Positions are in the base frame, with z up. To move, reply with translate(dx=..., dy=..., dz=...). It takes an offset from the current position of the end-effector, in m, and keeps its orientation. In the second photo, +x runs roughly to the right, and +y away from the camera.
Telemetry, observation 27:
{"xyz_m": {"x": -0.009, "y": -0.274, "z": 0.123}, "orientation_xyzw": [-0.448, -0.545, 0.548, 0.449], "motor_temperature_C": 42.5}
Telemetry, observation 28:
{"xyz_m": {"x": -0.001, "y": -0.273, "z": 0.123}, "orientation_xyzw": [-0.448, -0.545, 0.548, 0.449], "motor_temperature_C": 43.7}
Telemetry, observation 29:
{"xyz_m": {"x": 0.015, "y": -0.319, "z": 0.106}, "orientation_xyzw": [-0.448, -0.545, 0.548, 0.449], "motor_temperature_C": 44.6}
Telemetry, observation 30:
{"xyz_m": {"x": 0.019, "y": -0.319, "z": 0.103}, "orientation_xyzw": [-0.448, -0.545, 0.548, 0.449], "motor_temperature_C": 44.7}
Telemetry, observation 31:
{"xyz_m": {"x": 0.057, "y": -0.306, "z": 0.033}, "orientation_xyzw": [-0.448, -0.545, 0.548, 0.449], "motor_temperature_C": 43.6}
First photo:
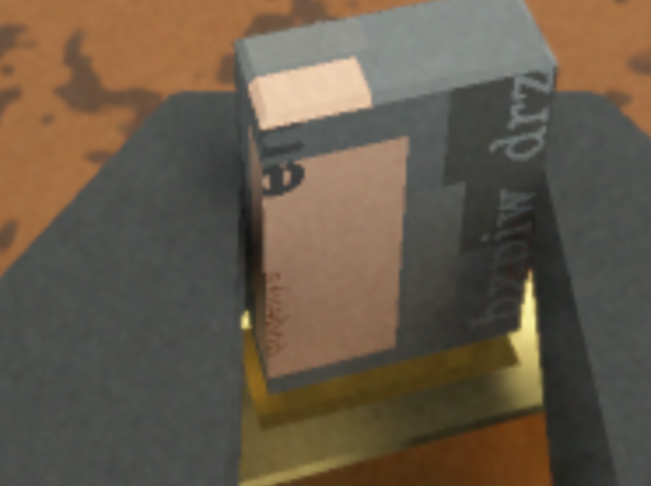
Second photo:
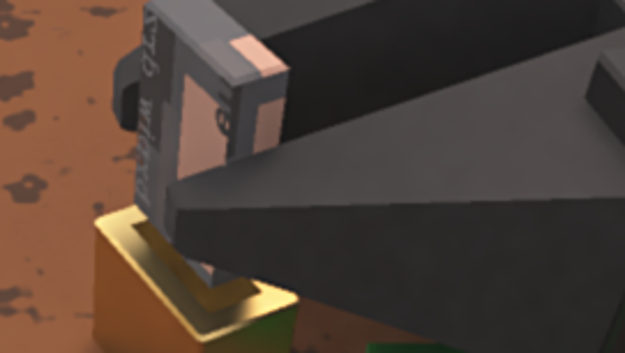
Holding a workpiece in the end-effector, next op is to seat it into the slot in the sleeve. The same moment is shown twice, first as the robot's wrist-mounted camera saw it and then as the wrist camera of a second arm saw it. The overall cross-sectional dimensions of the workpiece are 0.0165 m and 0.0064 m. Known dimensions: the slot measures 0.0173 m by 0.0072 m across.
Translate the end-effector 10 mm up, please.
translate(dx=0.000, dy=0.000, dz=0.010)
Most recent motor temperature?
43.6 C
